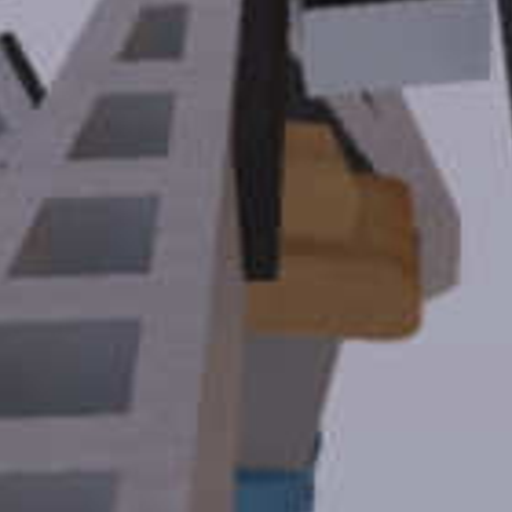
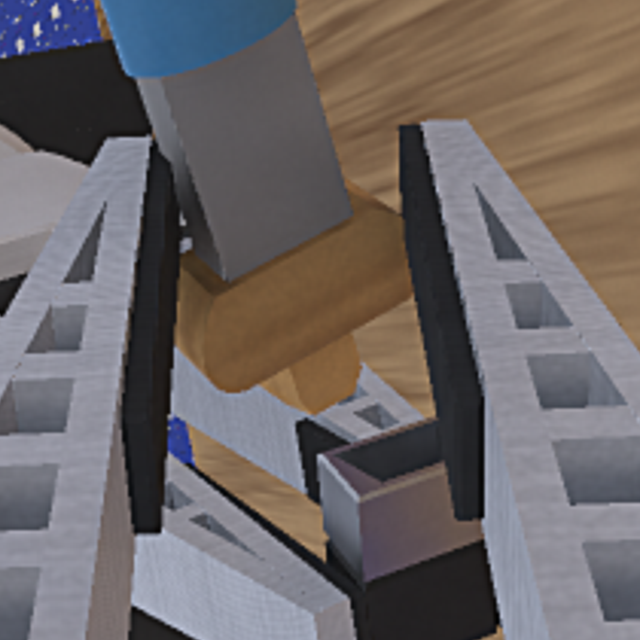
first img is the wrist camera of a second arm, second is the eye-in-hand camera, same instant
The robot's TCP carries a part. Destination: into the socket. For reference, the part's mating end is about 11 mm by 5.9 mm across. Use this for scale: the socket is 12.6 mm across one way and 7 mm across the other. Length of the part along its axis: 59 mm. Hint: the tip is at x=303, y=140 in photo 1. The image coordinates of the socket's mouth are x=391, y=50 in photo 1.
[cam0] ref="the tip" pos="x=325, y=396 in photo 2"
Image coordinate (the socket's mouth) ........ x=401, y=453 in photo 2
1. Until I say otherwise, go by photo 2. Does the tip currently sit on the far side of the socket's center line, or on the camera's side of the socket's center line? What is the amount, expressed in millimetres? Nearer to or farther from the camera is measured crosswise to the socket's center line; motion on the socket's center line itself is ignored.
Camera's side, 2.9 mm
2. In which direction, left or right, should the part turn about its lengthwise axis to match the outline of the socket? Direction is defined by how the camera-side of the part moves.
Left
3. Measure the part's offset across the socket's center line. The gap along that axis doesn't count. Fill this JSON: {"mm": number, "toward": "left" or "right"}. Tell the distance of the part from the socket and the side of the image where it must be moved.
{"mm": 7.3, "toward": "right"}
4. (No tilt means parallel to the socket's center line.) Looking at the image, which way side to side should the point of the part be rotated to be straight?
Left
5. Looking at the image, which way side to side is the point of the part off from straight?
Right
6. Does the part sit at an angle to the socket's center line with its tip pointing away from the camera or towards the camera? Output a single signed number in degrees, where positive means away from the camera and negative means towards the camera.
6
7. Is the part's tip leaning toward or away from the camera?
It's leaning away from the camera.
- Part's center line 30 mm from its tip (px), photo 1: x=252, y=357
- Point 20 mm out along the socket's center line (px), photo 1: x=394, y=210
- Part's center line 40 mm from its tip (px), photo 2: x=217, y=53
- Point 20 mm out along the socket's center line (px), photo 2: x=388, y=284
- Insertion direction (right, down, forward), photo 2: [0.10, 0.94, 0.32]
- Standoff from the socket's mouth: 9.3 mm
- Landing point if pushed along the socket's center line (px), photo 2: x=332, y=474
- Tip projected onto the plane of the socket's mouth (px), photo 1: x=298, y=62
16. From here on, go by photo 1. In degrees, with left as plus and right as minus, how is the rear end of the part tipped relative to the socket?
+11°
